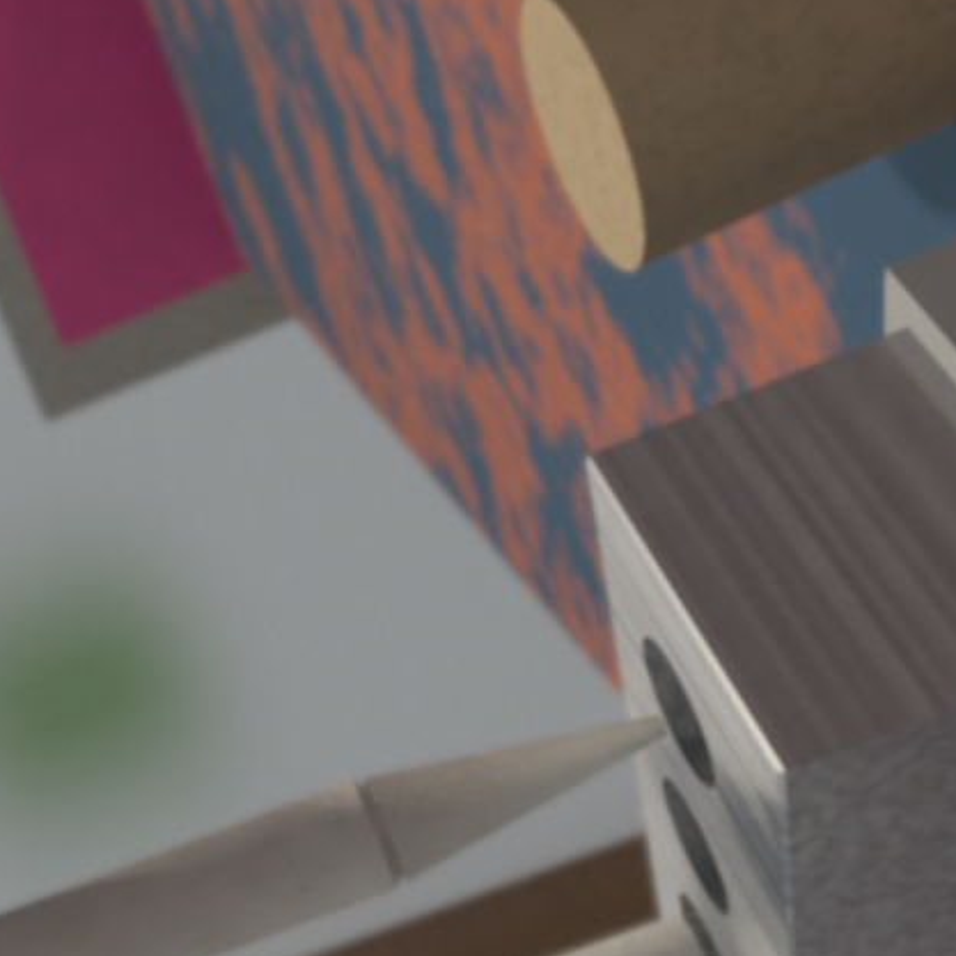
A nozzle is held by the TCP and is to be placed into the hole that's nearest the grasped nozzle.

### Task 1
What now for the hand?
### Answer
It's lined up and straight, so slide it straight in.
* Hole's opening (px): [678, 712]
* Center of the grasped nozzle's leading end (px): [662, 725]
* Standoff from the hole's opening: 0.2 cm
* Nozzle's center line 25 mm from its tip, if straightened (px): [359, 839]
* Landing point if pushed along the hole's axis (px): [683, 717]
